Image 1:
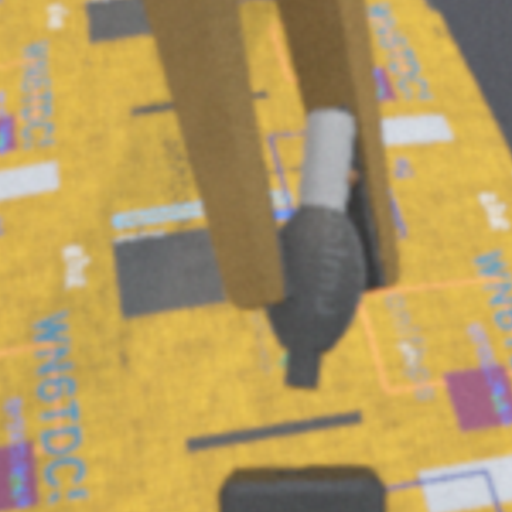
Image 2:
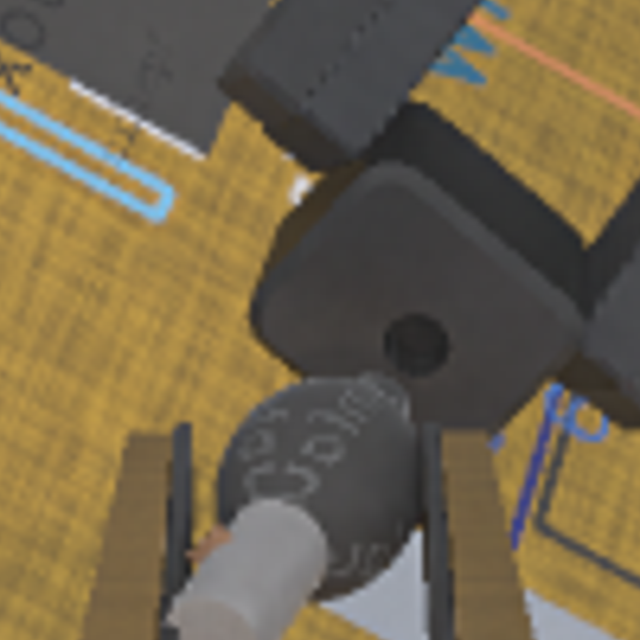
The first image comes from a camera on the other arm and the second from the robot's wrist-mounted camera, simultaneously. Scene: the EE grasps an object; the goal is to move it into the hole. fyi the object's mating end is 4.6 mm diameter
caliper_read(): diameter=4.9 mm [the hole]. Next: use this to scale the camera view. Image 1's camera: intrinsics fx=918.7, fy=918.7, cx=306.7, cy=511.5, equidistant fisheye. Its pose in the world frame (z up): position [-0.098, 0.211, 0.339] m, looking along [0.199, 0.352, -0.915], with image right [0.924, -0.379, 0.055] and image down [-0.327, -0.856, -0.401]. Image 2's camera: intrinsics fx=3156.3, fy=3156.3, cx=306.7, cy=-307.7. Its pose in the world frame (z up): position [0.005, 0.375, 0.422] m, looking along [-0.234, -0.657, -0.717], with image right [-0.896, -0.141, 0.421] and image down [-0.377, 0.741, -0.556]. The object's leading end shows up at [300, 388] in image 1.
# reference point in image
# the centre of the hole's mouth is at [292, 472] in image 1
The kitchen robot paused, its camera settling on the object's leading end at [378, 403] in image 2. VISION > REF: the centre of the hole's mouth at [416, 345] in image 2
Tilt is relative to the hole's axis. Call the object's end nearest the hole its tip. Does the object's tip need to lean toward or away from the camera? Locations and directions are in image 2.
It needs to lean away from the camera.
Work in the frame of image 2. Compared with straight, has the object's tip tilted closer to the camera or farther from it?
Closer to the camera.
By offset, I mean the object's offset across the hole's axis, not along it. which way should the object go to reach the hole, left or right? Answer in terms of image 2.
right
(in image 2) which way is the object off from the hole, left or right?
left
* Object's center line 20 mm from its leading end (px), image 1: [317, 237]
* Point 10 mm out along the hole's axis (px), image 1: [290, 393]
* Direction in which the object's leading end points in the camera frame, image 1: [-0.11, 0.99, 0.05]
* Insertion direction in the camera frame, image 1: [0.02, 0.99, 0.17]
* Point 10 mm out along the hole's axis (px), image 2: [404, 400]
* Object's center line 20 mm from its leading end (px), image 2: [293, 525]
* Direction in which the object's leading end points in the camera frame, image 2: [0.29, -0.18, 0.94]
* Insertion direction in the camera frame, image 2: [0.12, -0.18, 0.98]
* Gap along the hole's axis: 10.7 mm
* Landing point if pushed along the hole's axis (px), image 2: [392, 345]
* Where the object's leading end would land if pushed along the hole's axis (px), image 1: [302, 470]
